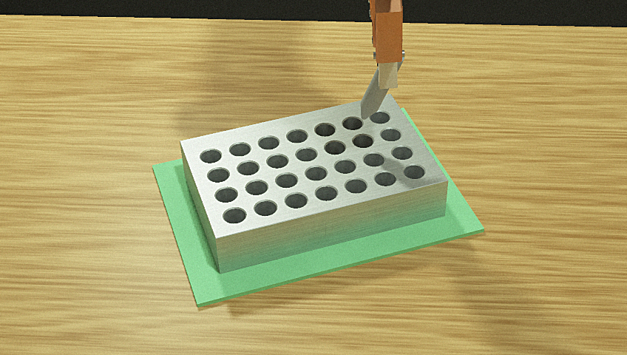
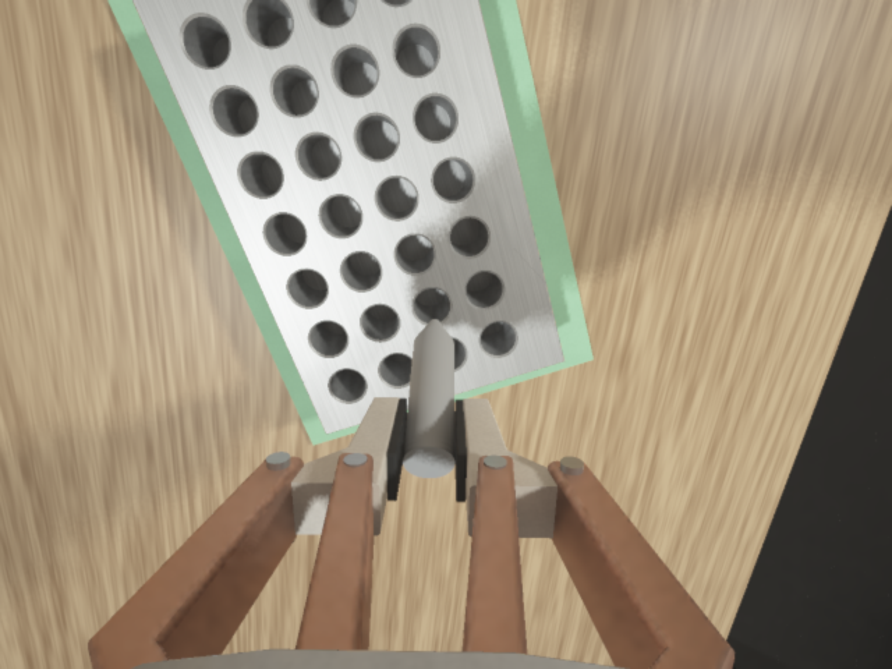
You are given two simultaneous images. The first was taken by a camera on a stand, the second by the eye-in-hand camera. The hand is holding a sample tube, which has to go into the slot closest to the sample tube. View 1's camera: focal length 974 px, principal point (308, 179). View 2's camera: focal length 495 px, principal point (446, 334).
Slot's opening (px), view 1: (363, 140)
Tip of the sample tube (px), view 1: (363, 118)
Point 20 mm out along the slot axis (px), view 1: (363, 118)
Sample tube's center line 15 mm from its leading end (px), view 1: (371, 102)
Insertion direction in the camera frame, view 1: [0.02, 0.74, 0.67]
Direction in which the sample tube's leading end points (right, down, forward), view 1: [-0.32, 0.66, 0.68]
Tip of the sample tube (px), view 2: (434, 322)
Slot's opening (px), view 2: (432, 306)
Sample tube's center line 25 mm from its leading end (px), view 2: (432, 373)
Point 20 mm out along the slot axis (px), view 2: (434, 323)
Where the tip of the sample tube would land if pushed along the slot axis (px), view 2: (432, 306)
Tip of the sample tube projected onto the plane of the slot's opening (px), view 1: (362, 140)
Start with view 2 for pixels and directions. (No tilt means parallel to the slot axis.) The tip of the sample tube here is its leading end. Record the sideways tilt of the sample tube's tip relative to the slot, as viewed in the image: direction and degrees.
Right, 7°
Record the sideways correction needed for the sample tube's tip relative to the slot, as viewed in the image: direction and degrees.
Left, 7°
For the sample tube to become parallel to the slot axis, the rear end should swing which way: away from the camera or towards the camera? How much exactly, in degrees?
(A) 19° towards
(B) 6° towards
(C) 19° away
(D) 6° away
A
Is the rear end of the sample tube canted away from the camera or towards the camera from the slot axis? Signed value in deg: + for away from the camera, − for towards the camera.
19
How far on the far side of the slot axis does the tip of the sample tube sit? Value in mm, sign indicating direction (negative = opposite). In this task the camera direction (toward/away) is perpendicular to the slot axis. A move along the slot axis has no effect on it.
-0.2
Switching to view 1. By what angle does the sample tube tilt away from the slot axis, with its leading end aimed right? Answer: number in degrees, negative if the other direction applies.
-20
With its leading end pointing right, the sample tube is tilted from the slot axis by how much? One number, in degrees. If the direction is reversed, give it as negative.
-20
